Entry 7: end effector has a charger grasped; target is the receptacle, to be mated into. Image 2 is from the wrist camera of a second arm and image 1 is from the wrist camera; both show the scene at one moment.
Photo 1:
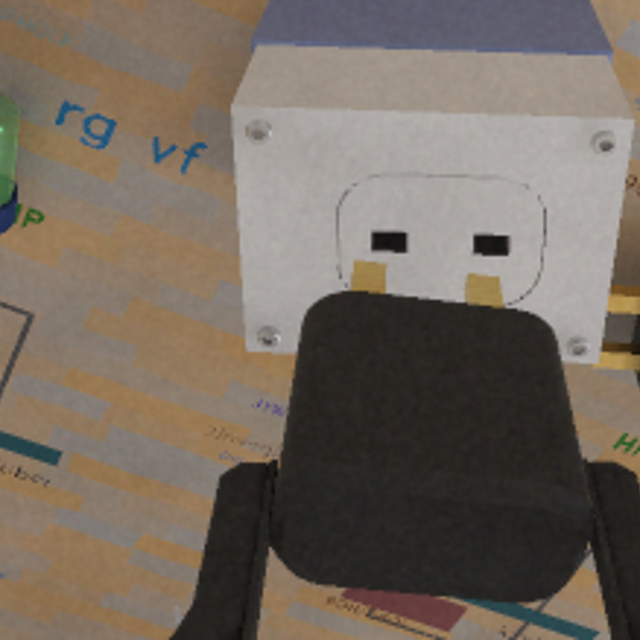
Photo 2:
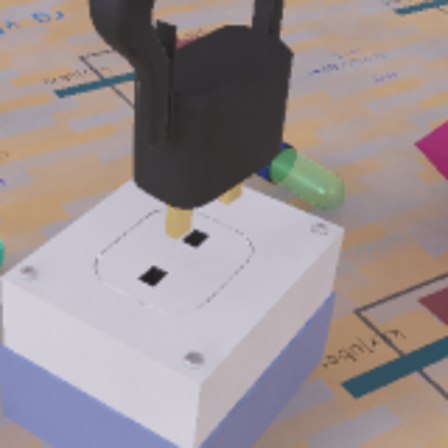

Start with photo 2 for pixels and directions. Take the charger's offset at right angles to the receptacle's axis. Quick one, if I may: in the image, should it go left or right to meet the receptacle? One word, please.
left

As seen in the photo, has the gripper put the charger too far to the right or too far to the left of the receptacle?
It has put it too far to the right.

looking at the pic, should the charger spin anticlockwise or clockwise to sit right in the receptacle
anticlockwise

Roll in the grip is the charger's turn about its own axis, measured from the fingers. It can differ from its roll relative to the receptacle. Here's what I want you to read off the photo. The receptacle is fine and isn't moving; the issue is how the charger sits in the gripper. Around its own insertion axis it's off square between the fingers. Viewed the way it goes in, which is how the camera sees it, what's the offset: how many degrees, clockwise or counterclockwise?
7.2 degrees clockwise

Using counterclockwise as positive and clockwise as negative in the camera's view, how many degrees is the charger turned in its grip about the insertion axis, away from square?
-7.2°

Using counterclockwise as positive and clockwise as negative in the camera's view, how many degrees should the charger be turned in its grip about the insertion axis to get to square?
+7.2°
